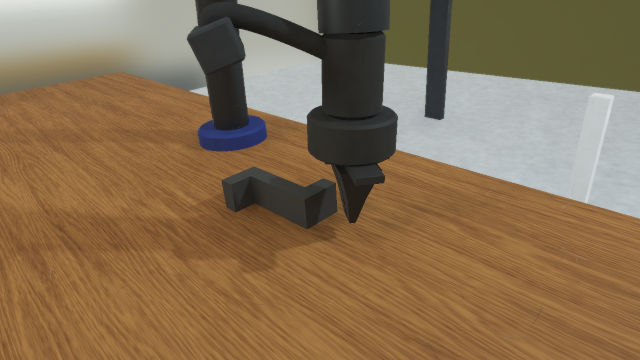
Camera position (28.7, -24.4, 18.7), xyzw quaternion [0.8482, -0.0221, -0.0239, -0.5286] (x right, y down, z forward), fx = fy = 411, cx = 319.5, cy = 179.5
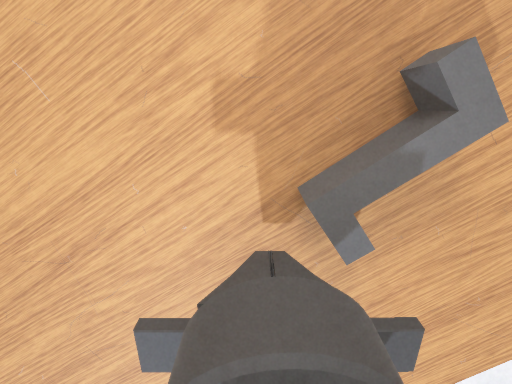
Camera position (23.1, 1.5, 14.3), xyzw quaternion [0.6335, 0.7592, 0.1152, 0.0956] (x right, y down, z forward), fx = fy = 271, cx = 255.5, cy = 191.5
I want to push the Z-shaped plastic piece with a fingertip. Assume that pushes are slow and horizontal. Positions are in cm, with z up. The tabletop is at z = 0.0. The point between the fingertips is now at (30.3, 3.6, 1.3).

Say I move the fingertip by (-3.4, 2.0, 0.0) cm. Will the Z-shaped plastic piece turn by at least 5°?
No.

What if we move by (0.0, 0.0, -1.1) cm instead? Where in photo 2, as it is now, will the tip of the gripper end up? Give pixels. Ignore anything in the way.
(268, 244)
